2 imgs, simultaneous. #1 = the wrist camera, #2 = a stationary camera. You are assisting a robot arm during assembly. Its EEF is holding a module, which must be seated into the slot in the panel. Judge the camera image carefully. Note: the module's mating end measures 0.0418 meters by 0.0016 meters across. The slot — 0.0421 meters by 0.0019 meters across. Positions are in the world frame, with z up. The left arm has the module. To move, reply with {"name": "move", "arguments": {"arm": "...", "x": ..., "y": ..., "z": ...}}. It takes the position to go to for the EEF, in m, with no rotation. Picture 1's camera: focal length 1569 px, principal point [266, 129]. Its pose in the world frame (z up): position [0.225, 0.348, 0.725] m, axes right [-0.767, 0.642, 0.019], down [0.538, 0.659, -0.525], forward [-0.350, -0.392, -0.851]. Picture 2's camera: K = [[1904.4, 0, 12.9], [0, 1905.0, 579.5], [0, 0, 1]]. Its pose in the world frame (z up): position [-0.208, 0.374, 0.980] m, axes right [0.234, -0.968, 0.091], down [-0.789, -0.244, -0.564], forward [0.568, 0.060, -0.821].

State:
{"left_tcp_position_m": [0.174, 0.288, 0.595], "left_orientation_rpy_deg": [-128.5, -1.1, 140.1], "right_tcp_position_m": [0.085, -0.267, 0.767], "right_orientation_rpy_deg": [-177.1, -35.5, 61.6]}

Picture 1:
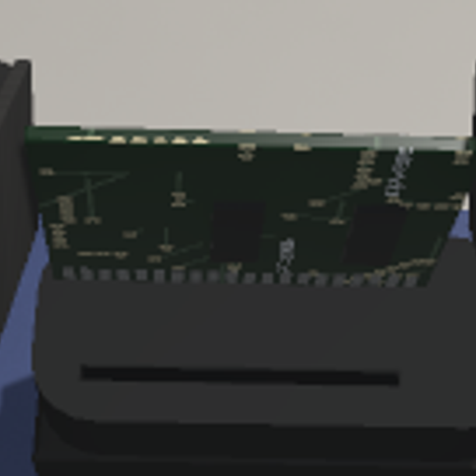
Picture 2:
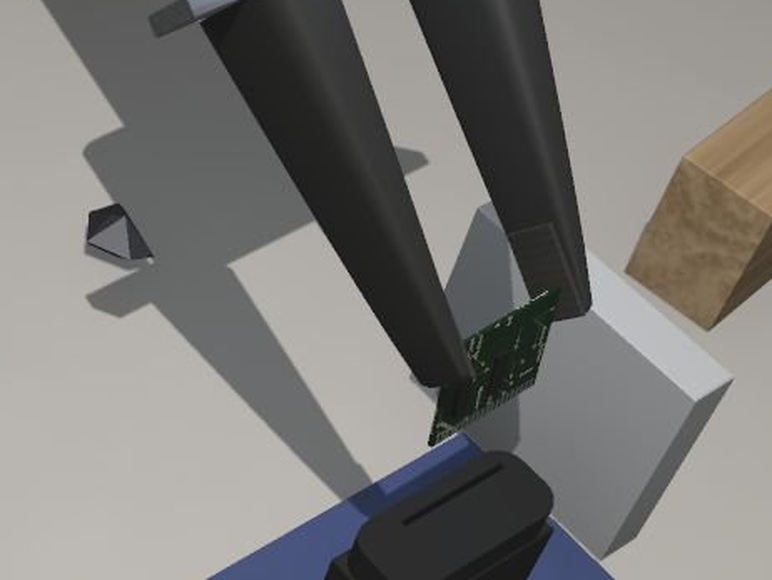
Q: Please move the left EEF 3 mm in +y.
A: {"name": "move", "arguments": {"arm": "left", "x": 0.174, "y": 0.291, "z": 0.595}}
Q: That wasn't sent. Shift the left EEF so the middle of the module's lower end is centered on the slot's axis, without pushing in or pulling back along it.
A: {"name": "move", "arguments": {"arm": "left", "x": 0.172, "y": 0.286, "z": 0.595}}
